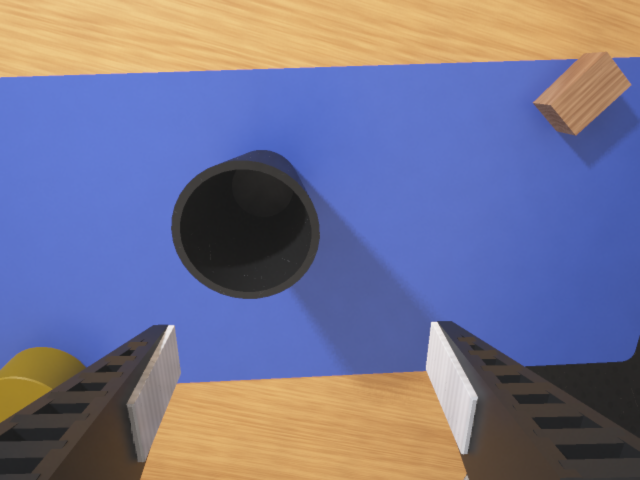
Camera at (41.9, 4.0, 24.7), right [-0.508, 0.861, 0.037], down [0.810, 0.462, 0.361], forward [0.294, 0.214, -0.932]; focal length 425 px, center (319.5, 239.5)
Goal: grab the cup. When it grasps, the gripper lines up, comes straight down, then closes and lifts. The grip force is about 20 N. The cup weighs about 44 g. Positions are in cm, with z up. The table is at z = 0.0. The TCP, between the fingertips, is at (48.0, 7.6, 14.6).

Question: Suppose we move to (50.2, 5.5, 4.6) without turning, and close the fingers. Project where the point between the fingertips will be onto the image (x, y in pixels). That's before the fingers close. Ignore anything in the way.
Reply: (246, 243)

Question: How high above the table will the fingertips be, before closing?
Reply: 4.6 cm

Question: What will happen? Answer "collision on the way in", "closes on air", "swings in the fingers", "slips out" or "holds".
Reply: holds

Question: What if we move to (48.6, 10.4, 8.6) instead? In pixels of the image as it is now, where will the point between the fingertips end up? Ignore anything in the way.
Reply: (354, 299)
